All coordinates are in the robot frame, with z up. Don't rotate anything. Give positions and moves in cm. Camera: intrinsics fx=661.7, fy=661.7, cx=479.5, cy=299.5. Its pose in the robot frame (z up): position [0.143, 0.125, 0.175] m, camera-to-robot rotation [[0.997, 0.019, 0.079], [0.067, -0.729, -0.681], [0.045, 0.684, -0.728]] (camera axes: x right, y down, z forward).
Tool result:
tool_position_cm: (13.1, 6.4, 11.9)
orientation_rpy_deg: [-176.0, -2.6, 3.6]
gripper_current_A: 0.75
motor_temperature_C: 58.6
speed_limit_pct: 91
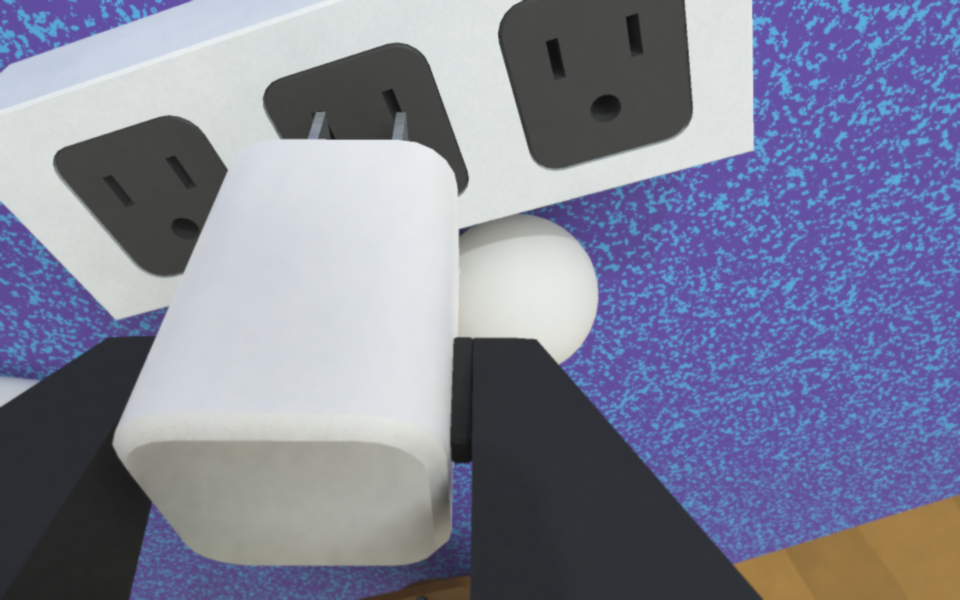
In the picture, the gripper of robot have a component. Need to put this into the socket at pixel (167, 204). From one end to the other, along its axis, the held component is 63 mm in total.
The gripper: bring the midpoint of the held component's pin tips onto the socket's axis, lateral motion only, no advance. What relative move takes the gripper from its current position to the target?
(-3.8, -1.5, 0.0)
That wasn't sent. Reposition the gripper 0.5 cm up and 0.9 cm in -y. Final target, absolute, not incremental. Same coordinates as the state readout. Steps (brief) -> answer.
Now at (13.1, 6.4, 11.9)
Move by (0.0, -0.9, 0.5)
x: 13.1 + 0.0 = 13.1
y: 6.4 - 0.9 = 5.5
z: 11.9 + 0.5 = 12.4
So: (13.1, 5.5, 12.4)
